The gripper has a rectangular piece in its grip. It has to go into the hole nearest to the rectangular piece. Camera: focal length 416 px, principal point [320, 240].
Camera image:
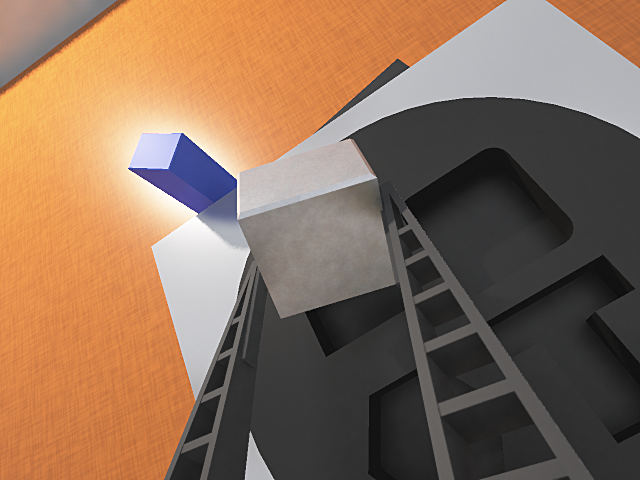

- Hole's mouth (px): [353, 296]
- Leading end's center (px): [331, 277]
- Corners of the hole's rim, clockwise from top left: [295, 292], [379, 238], [419, 301], [325, 357]
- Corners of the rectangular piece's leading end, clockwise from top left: [278, 269], [371, 241], [392, 285], [285, 317]
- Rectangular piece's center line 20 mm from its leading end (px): [317, 231]
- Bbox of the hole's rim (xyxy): [295, 238, 419, 357]
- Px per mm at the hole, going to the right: 2.5
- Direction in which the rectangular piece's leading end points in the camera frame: [0.24, 0.77, 0.59]
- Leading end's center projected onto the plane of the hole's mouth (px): [351, 292]

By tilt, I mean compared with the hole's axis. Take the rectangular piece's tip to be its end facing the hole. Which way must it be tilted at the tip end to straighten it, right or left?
right

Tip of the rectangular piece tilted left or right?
Left

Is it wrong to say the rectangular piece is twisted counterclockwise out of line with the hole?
Yes

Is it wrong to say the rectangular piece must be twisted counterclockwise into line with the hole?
No

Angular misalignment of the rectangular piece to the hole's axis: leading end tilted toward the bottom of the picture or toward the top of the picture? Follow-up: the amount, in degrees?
30° down

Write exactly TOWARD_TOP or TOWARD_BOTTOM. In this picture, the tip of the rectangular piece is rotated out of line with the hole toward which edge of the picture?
TOWARD_BOTTOM

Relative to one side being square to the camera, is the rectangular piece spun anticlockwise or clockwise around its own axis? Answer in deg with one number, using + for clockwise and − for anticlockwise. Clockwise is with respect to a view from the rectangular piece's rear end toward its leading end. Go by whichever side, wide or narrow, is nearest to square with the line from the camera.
0

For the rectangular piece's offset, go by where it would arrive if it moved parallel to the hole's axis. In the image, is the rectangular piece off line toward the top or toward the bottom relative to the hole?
Toward the top

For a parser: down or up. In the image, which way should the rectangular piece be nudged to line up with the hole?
down
